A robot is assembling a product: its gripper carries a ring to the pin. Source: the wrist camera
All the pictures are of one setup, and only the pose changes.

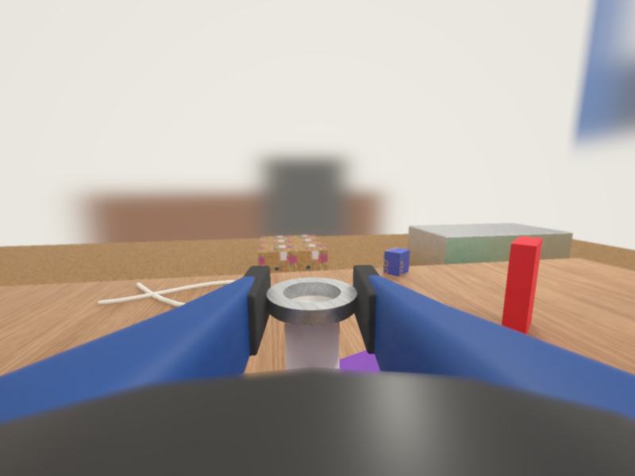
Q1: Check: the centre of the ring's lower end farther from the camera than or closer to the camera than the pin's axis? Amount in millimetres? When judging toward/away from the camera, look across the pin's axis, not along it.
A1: 0.0 mm
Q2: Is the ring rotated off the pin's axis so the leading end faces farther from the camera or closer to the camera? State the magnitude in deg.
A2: 0°
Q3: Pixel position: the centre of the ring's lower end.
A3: [312, 305]

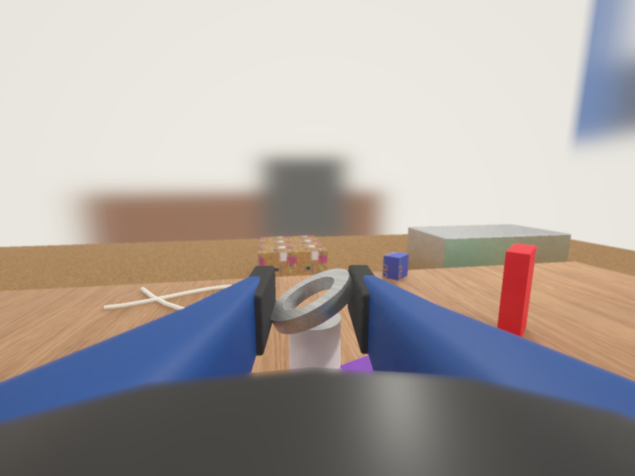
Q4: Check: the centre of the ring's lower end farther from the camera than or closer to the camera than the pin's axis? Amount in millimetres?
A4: 5.8 mm closer
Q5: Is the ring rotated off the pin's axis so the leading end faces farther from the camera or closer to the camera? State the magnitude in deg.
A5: 2° farther
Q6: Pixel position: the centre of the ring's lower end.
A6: [315, 305]

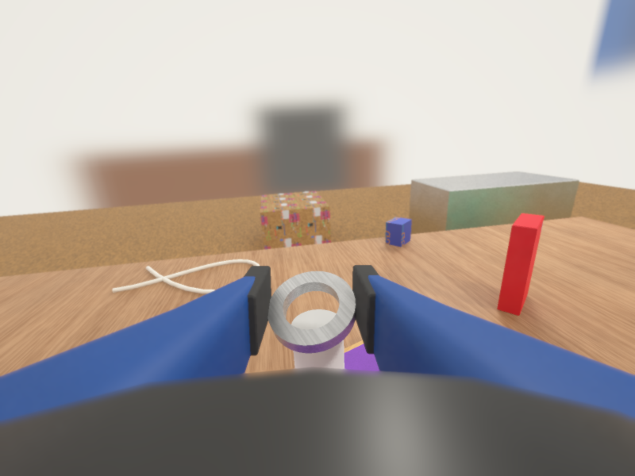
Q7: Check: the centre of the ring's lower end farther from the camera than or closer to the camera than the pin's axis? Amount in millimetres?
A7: 1.4 mm closer
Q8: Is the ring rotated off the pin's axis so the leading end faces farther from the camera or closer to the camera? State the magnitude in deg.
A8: 21° farther
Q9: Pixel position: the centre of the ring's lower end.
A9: [313, 312]

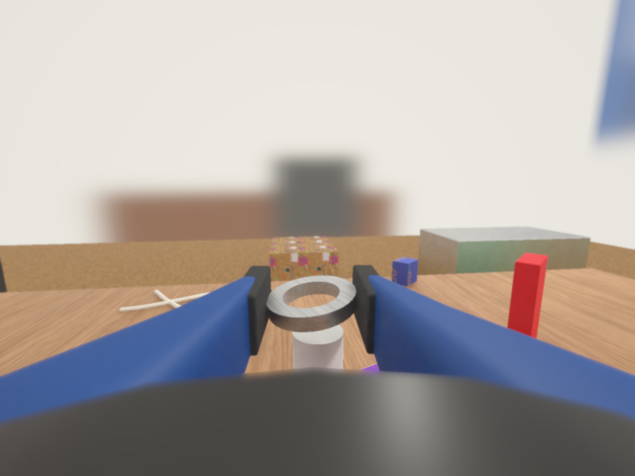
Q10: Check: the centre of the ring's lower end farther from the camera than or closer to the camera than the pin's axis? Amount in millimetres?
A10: 7.5 mm closer
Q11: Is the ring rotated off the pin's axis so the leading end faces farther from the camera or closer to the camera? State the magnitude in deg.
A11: 5° farther
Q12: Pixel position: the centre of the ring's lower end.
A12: [312, 307]

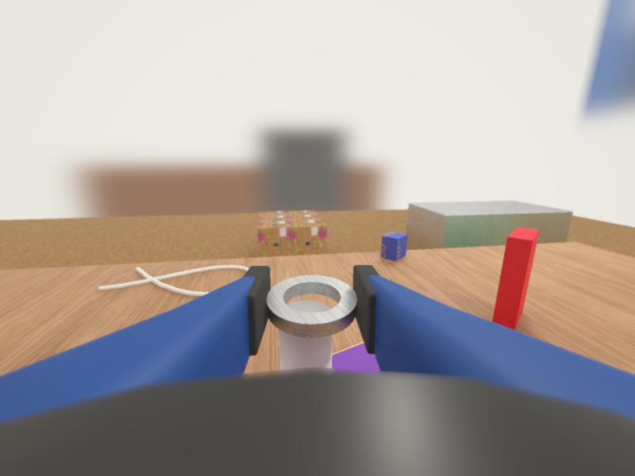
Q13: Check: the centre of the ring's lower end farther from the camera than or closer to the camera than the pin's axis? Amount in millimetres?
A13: 0.8 mm closer
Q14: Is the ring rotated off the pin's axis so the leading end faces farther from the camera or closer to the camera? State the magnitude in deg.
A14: 5° farther
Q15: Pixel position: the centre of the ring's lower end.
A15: [311, 309]

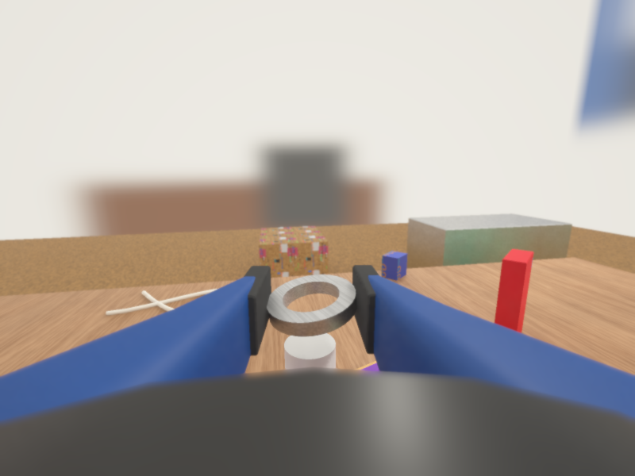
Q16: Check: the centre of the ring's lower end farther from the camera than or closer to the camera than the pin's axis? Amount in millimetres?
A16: 4.9 mm closer
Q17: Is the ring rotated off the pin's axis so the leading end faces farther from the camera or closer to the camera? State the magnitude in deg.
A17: 6° farther
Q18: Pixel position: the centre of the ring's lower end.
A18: [313, 308]

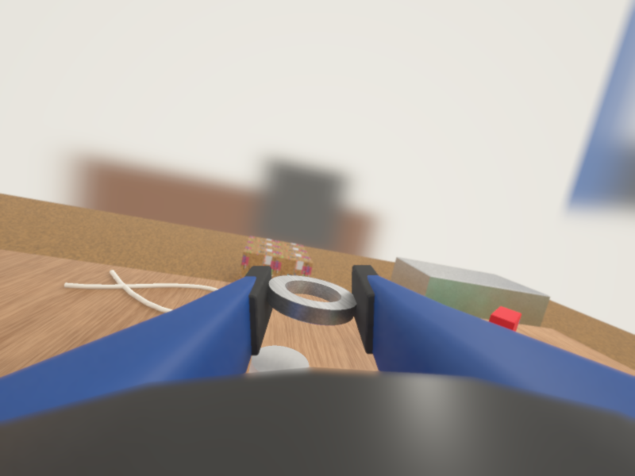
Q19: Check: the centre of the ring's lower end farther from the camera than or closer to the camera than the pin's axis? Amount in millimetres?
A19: 7.5 mm farther
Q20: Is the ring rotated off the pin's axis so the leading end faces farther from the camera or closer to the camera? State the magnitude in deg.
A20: 0°
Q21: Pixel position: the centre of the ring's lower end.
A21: [310, 304]

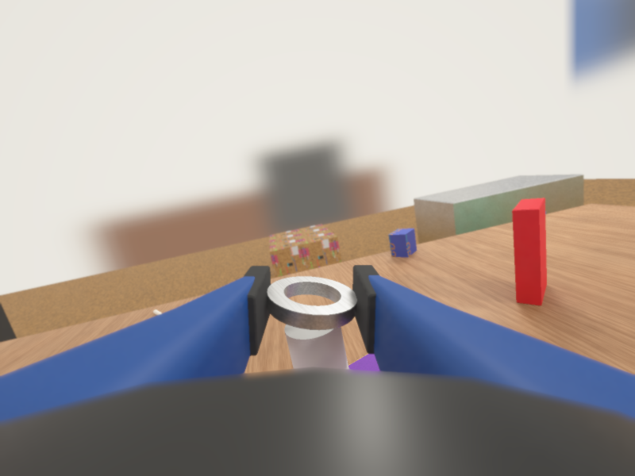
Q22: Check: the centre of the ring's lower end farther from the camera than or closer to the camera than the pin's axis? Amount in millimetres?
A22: 1.9 mm farther
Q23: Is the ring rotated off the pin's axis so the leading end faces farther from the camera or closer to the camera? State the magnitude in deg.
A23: 3° farther
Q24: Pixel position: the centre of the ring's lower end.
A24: [311, 306]
